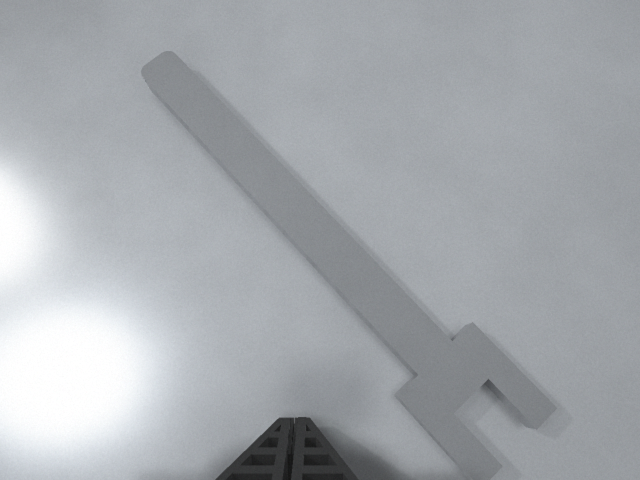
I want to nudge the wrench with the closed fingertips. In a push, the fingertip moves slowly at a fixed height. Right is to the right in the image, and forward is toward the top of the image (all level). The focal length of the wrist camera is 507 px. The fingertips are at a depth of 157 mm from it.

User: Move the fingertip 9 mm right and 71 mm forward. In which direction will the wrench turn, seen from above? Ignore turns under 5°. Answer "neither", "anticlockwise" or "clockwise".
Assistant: neither

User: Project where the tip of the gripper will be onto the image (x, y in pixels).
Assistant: (324, 217)

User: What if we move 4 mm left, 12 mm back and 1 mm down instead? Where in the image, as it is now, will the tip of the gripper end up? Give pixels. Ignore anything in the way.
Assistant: (281, 475)

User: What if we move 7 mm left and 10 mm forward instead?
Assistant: (271, 401)
